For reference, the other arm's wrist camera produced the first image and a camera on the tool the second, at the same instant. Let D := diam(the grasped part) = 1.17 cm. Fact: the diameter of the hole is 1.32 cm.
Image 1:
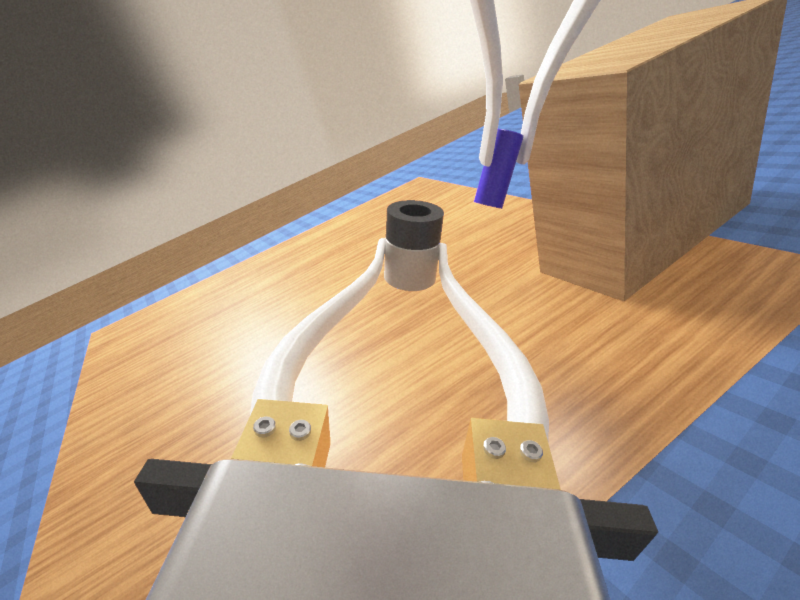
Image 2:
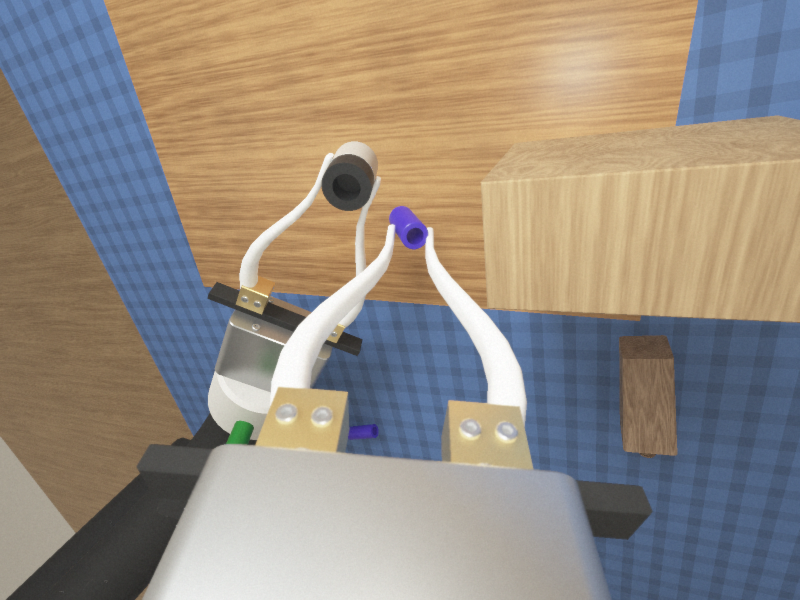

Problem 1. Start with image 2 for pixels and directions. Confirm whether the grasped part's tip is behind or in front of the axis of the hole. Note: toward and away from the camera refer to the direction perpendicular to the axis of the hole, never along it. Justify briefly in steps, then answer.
Image 2: tip at x=401, y=218, hole at x=346, y=187
Image 1: tip at x=487, y=205, hole at x=415, y=210
Let g be the gap along the axis, d the offset away from image 2's camera, and s the offset to the right in image 2
s ≈ 28.4 mm
In image 2 it looks 2.1 mm out along the axis: 0.41 g + 0.9 d - 0.16 s = 2.1
In image 1 it looks 4.1 mm out along the axis: 0.93 g - 0.36 d + 0.07 s = 4.1
Solving: g = 4.4 mm, d = 5.4 mm
Answer: Behind
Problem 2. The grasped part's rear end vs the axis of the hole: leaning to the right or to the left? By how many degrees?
Right, 11°
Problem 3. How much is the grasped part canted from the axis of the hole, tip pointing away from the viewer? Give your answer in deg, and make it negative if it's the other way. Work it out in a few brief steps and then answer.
Tip at x=401, y=218
20 mm back along its center line: x=410, y=230
If it were straight, that would be at x=398, y=238
The difference has a component of 10.1 px toward the viewer
At about 2.06 px/mm, that's 10.1 / 2.06 = 4.9 mm
Its rear end leans asin(4.9 / 20) = 14° that way, so its tip points away from the viewer
Answer: 14
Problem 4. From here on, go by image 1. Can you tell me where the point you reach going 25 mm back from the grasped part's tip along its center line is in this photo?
x=506, y=140
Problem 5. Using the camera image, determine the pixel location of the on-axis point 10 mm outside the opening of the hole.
x=417, y=186
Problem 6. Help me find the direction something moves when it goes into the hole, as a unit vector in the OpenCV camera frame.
[-0.05, 0.83, 0.56]
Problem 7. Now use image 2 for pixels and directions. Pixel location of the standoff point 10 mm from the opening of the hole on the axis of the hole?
x=342, y=196
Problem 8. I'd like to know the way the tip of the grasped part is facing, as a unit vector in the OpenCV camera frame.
[-0.19, -0.44, 0.88]
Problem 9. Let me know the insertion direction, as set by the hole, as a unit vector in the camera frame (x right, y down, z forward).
[0.06, -0.61, 0.79]
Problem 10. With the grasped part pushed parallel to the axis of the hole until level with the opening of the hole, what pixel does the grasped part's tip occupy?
x=401, y=214
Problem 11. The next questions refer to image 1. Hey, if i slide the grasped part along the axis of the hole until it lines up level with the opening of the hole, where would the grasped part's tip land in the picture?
x=486, y=215
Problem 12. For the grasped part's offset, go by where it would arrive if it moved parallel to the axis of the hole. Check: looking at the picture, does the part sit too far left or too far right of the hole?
Too far right
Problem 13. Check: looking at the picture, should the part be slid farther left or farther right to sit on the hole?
Farther left
